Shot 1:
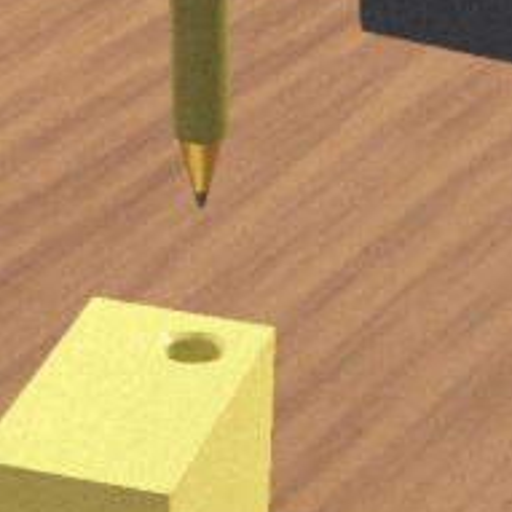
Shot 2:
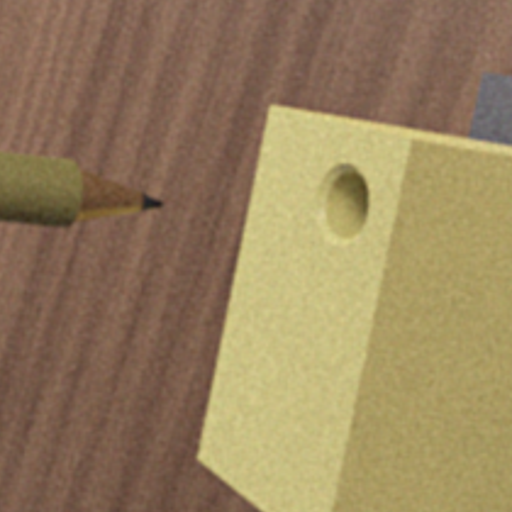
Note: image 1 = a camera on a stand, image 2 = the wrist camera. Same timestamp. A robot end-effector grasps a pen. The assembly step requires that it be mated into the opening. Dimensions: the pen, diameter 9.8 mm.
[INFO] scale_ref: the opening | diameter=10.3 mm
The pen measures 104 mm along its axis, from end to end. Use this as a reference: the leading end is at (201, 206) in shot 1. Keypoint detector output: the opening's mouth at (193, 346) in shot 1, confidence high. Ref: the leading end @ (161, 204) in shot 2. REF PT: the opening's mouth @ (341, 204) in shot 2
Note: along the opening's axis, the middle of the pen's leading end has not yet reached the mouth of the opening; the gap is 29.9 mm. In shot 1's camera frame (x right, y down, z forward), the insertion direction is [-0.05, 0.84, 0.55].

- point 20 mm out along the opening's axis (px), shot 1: (195, 246)
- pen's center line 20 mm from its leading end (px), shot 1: (200, 101)
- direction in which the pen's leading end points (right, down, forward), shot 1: [-0.03, 0.82, 0.58]
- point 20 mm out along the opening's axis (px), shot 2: (220, 184)
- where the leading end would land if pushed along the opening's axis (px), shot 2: (345, 232)
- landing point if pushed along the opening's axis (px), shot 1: (198, 358)
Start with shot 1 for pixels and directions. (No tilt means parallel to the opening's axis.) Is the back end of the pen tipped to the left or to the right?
left
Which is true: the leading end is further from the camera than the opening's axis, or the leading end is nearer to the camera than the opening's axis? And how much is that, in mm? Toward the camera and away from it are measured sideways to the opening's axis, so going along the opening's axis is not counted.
nearer, 4 mm
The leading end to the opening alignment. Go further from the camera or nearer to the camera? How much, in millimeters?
further, 4 mm
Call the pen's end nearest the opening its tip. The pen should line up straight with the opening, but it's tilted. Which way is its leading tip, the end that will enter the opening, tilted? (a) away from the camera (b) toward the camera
a
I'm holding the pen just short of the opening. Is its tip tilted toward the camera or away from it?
Away from the camera.
